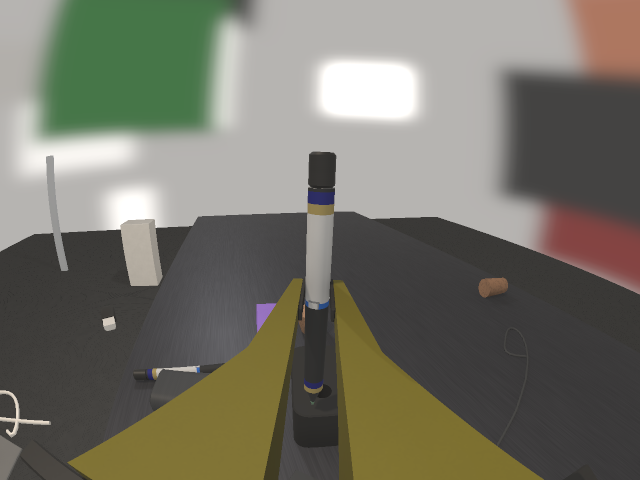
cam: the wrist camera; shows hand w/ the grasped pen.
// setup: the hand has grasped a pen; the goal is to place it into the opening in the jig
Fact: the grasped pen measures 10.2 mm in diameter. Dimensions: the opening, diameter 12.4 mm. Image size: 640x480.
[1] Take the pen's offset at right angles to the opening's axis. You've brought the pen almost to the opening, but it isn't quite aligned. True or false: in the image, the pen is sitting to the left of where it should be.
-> True

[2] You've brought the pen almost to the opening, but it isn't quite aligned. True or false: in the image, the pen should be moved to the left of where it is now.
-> False

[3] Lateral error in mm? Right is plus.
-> -5 mm

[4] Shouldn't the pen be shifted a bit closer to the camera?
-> No

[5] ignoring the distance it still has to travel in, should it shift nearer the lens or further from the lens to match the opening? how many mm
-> further from the lens, 16 mm

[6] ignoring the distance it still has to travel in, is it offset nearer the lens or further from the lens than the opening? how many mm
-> nearer the lens, 16 mm
